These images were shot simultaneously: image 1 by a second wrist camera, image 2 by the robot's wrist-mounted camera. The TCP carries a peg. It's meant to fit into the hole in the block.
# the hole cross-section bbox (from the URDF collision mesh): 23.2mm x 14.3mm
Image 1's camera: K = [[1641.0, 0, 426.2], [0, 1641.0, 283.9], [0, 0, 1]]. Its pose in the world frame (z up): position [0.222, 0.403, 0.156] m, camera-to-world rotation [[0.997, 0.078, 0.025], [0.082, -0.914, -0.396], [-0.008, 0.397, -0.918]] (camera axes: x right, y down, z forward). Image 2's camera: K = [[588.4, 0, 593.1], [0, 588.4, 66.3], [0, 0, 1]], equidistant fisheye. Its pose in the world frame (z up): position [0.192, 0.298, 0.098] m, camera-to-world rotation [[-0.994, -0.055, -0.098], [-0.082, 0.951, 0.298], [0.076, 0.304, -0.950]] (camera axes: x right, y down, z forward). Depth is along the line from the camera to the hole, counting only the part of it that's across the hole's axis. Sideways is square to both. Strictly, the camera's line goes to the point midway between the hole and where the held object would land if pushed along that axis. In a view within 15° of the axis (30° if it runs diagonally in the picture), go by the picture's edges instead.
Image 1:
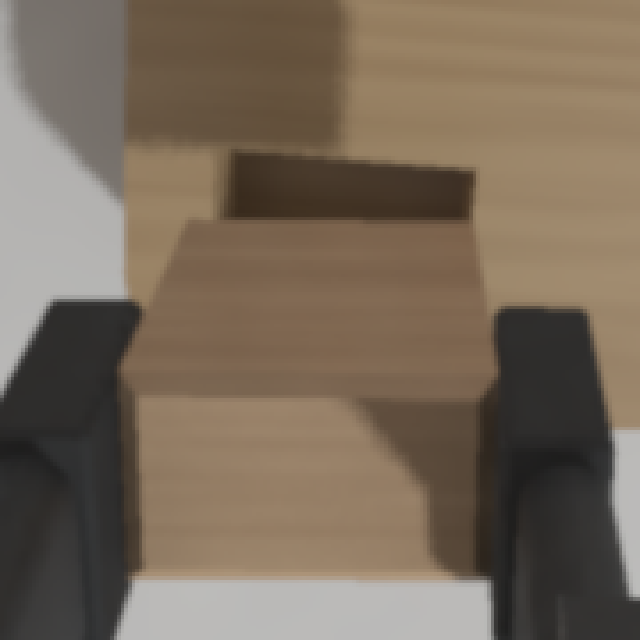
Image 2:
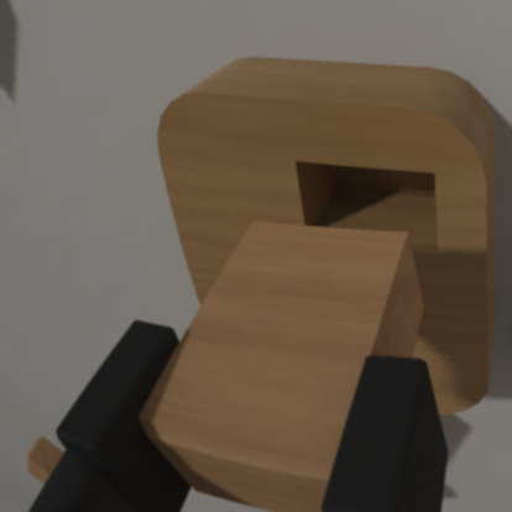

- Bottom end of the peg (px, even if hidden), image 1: (331, 299)
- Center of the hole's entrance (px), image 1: (341, 234)
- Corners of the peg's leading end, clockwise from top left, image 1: (204, 229), (457, 232), (454, 366), (208, 364)
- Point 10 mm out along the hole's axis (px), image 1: (335, 277)
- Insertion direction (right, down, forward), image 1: [0.01, -0.40, 0.92]
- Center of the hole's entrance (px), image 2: (366, 206)
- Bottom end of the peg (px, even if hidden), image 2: (340, 260)
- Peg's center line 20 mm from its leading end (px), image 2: (295, 371)
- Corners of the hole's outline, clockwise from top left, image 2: (295, 160), (434, 173), (438, 249), (306, 235)
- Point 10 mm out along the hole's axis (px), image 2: (349, 241)
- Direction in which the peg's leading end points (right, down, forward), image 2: [-0.05, -0.40, 0.92]
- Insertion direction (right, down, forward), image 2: [-0.08, -0.30, 0.95]
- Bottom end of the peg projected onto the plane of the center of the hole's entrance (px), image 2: (366, 207)
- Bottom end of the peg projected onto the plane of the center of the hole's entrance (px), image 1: (341, 232)
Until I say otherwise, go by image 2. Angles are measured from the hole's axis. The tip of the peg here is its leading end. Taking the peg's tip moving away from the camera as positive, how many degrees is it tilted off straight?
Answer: -5°
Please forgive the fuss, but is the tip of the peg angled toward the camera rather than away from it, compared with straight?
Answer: Yes
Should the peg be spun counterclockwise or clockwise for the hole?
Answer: Clockwise
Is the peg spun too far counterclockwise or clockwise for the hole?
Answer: Counterclockwise
